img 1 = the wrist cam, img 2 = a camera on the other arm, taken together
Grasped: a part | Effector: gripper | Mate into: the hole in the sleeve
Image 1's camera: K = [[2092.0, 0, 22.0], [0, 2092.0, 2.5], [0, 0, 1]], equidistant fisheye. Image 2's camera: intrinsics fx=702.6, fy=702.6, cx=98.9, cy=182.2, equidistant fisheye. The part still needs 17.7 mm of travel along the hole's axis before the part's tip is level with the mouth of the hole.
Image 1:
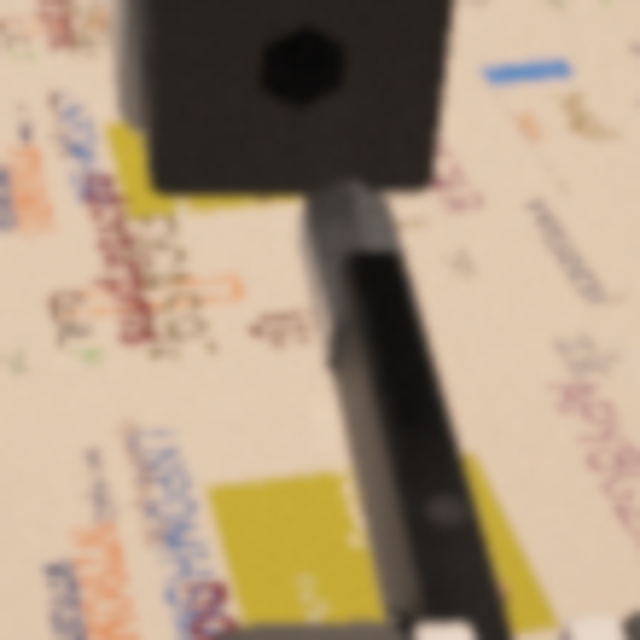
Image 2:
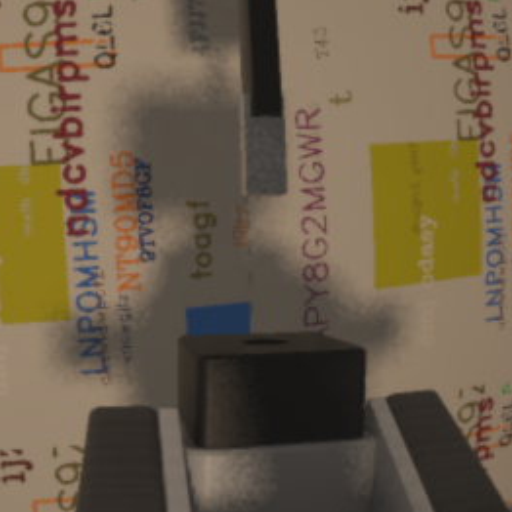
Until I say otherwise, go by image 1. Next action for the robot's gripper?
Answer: It's lined up and straight, so slide it straight in.
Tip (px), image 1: (343, 219)
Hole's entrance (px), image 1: (302, 67)
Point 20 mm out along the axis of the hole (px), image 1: (348, 241)
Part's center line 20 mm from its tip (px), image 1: (400, 442)
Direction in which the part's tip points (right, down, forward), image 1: [-0.01, -0.46, 0.89]
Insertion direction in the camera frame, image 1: [-0.01, -0.46, 0.89]
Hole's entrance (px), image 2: (265, 342)
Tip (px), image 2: (264, 195)
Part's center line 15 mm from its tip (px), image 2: (260, 74)
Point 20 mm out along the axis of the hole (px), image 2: (263, 176)
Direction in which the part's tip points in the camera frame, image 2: [0.00, 0.99, -0.11]
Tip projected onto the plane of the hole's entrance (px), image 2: (265, 342)
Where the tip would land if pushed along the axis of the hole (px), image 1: (302, 67)
